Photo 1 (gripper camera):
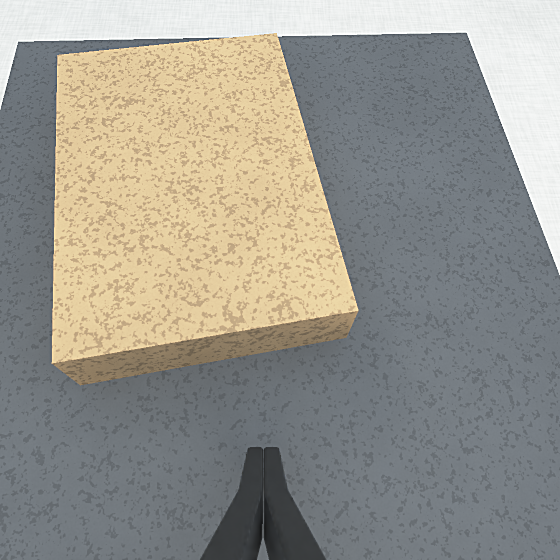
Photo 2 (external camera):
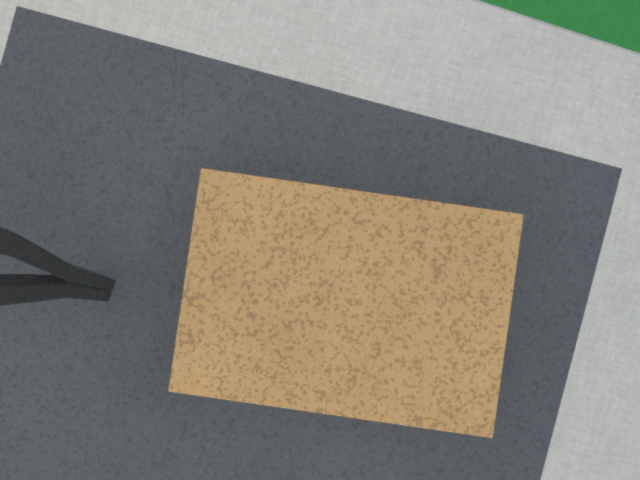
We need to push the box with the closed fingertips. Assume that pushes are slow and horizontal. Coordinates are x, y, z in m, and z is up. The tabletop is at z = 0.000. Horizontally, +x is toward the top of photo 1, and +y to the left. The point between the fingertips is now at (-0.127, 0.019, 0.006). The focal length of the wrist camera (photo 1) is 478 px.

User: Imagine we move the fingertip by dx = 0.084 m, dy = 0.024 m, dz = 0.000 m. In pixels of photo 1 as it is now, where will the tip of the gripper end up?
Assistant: (211, 266)

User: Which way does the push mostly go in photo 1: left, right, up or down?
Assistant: up

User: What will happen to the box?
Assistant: It slides along with almost no turn.

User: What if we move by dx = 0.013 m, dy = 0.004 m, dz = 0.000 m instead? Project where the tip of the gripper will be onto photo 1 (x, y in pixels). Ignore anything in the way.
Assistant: (253, 432)

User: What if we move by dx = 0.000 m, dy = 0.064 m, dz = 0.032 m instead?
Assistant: (50, 459)
